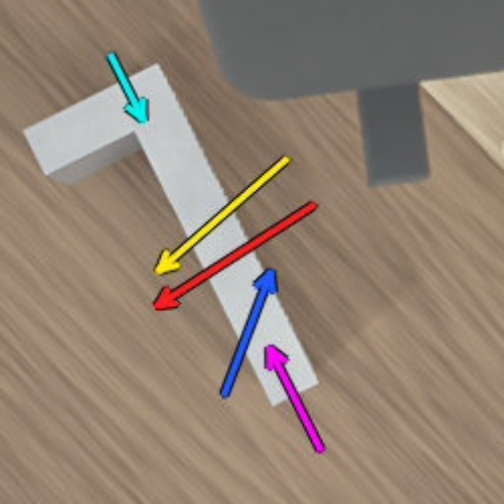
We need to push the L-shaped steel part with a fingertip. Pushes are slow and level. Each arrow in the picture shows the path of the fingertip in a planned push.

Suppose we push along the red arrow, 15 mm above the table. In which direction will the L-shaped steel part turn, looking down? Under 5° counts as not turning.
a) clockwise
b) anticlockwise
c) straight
a

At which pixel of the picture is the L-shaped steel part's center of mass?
(190, 214)

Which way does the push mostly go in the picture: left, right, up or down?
left

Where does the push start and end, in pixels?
From (313, 205) to (158, 305)
